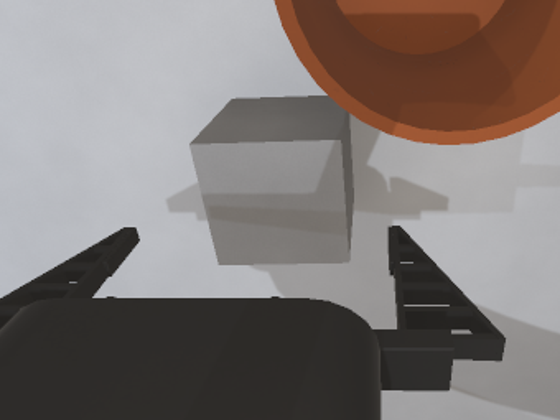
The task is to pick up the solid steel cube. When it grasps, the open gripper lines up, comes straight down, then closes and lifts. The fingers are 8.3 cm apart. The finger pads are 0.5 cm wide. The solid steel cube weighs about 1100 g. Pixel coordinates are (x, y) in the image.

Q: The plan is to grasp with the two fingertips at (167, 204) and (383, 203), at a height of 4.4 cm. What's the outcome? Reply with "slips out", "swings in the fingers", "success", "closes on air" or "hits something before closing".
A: success
